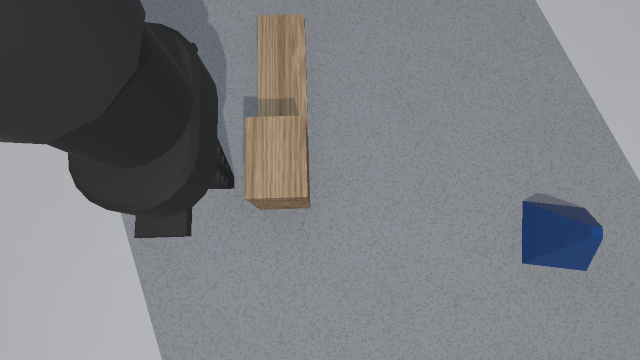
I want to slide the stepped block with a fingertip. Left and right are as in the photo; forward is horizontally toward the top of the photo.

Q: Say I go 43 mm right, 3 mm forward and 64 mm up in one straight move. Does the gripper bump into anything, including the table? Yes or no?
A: Yes
